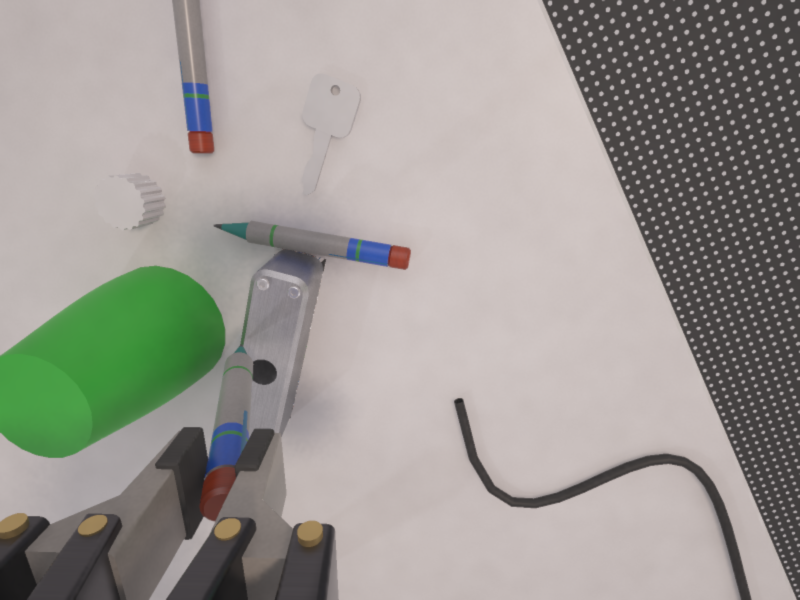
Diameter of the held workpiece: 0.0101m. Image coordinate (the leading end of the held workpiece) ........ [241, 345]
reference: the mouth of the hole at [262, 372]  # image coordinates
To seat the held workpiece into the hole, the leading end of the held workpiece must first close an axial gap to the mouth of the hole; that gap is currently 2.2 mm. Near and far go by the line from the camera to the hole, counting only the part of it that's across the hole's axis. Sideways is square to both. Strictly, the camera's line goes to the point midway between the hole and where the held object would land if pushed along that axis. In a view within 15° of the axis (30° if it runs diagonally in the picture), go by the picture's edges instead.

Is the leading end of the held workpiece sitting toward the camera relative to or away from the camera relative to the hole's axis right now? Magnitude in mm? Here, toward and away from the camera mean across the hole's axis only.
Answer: toward, 7.0 mm

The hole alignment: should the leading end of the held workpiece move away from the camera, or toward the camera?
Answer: away

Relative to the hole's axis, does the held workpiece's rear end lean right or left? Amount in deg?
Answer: right, 13 degrees

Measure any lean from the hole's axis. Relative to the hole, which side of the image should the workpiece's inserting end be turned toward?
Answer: Right

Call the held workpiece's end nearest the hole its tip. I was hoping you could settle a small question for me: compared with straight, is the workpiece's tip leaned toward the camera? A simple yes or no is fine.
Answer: No

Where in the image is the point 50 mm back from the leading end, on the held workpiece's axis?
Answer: [233, 412]

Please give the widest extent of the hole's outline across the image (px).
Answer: 30 px

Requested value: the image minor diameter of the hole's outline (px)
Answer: 25 px

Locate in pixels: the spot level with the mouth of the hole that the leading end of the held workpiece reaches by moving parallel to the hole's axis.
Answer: [243, 343]

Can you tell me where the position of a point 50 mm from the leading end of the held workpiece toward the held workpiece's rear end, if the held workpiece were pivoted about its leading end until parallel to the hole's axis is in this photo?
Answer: [184, 416]

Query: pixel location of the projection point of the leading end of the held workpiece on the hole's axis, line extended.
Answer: [261, 374]
